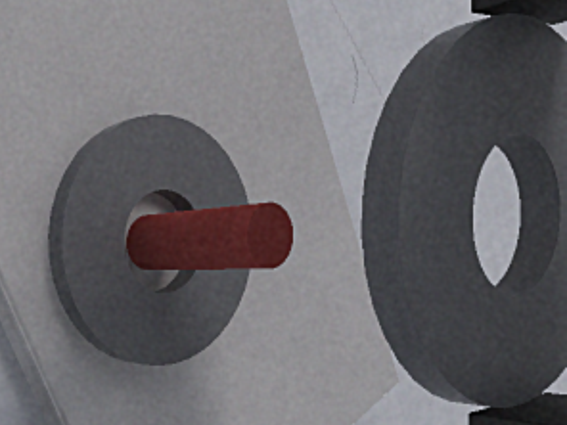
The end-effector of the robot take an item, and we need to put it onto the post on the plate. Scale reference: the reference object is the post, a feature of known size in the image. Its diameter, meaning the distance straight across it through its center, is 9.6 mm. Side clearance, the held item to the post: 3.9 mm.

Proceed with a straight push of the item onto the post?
Yes. It's lined up and straight, so slide it straight on.
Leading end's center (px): (478, 217)
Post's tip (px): (270, 235)
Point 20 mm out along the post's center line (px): (408, 227)
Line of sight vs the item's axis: 62.1°
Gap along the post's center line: 27.0 mm
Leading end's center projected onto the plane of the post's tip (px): (278, 230)
